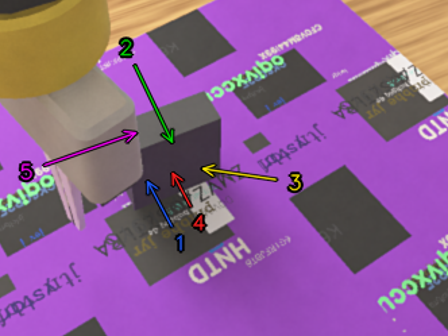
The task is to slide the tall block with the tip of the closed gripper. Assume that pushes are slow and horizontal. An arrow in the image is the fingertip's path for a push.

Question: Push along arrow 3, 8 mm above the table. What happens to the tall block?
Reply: It slides, and turns counterclockwise by about 10° (seen from above).
